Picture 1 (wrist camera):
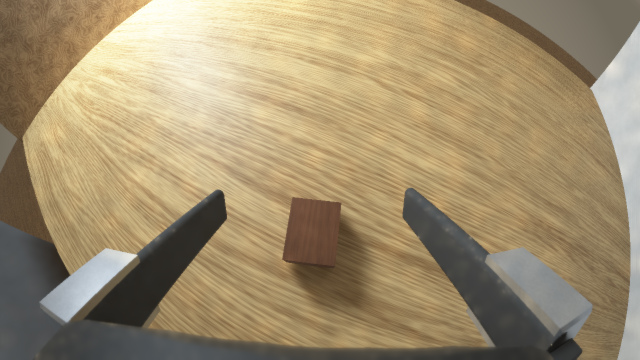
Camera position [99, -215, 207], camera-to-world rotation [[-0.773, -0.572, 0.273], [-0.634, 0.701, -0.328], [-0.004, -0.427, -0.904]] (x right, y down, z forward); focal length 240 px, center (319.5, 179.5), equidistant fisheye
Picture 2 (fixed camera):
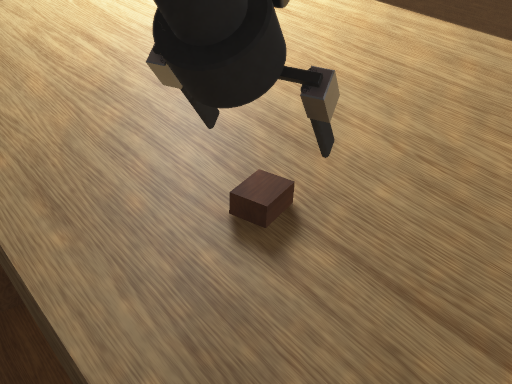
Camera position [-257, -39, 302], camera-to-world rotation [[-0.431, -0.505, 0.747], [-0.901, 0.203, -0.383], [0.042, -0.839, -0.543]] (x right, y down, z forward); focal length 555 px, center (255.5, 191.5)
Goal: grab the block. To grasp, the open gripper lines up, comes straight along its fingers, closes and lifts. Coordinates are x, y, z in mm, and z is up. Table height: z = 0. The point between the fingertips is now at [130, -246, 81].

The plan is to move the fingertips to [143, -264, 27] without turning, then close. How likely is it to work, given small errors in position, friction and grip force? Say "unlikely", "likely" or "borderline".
borderline

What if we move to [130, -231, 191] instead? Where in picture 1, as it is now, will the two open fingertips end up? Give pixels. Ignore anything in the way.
[47, 92] and [529, 57]

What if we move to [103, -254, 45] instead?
[277, 238] and [422, 234]
